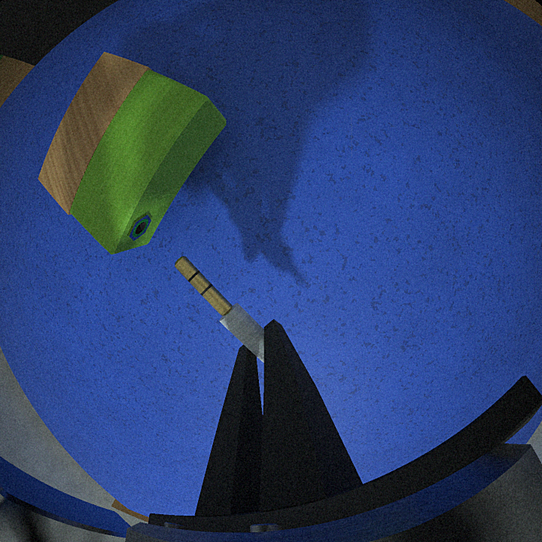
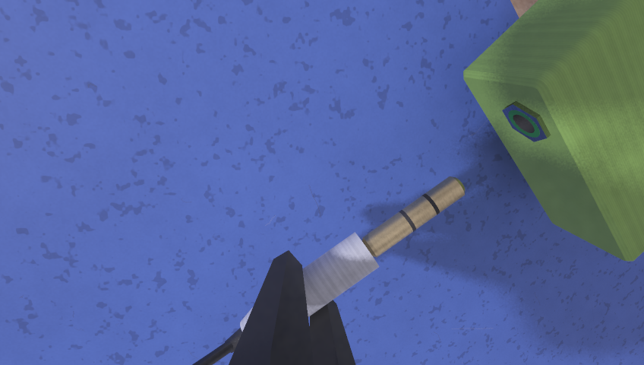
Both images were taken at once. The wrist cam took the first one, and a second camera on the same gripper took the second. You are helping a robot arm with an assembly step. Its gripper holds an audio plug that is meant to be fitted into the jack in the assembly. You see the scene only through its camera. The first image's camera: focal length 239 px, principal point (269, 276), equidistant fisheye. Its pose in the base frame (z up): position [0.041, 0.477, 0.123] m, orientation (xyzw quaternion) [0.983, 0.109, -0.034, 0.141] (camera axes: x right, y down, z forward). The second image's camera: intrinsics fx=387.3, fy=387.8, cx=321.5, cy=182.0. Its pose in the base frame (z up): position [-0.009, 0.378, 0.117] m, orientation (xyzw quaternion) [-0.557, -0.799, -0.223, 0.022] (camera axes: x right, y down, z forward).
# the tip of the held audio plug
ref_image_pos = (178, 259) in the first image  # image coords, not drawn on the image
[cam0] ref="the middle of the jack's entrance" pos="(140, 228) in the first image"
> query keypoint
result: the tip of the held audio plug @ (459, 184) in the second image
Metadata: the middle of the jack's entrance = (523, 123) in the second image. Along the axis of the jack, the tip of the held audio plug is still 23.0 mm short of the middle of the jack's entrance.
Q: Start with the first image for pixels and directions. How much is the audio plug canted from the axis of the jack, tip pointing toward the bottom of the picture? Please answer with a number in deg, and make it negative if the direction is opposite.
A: -8.2
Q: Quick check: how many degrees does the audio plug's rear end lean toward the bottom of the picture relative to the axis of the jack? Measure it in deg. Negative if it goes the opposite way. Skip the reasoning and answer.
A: 8.2
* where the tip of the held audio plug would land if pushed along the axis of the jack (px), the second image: (523, 123)
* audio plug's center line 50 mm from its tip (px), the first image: (261, 343)
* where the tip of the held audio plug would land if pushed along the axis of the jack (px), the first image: (140, 228)
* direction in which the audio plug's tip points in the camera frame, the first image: [-0.68, -0.72, -0.15]
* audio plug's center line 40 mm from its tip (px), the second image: (335, 271)
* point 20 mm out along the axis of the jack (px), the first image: (173, 255)
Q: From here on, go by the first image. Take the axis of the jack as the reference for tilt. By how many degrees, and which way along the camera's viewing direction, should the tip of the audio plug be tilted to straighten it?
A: 4.7° away from the camera
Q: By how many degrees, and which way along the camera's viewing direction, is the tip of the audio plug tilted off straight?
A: 4.7° toward the camera
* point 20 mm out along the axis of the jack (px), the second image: (467, 176)
